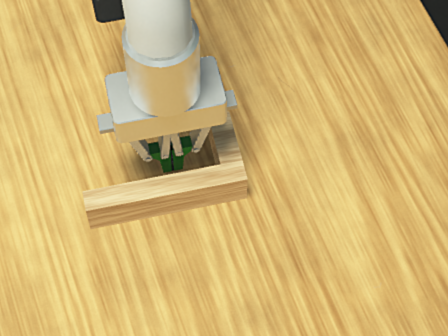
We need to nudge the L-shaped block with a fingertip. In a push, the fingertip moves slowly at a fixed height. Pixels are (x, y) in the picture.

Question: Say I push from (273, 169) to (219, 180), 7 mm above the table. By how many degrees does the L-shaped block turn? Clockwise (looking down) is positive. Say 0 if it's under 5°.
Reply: 0

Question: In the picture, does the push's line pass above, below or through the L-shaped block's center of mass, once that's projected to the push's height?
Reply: Through it

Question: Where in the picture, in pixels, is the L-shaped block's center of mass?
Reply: (182, 181)
